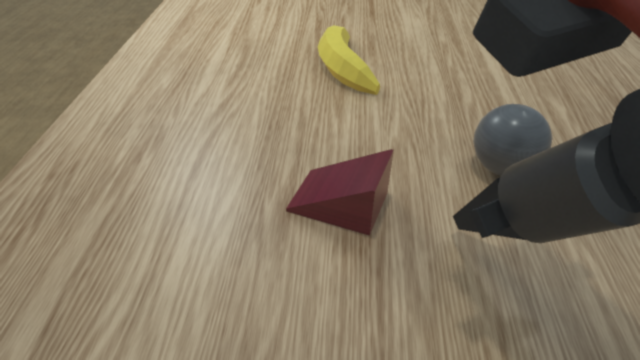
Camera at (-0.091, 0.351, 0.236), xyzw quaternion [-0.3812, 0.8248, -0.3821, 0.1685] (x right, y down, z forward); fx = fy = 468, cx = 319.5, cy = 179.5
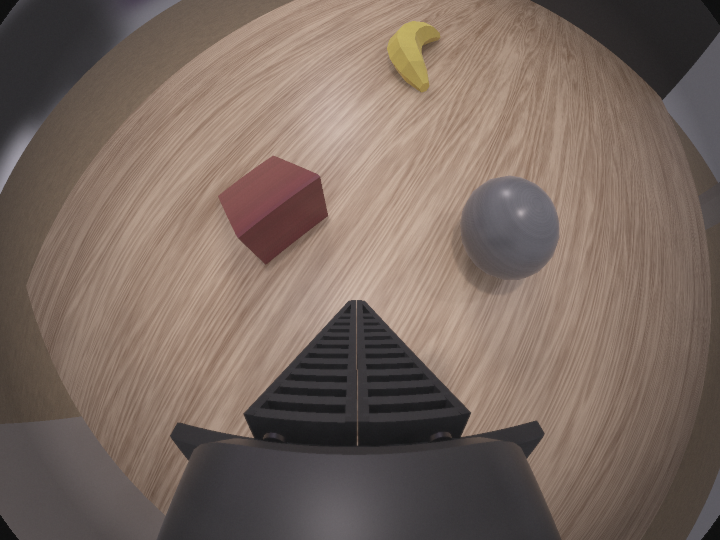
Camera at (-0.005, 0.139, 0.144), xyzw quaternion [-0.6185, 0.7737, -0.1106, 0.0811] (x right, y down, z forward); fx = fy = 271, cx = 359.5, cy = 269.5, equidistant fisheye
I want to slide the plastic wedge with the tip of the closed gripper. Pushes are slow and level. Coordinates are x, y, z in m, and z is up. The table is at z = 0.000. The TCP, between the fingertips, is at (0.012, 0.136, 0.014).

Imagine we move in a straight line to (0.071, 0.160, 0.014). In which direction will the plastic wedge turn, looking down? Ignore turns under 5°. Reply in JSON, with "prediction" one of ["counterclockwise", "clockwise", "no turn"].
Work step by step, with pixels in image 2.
The push goes from (356, 308) to (290, 212).
In image 2, it goes mostly up.
The center of mass is at (270, 203).
The push's line passes right of the center of mass.
Pushing up, right of the center of mass, turns it counterclockwise.
Answer: {"prediction": "counterclockwise"}
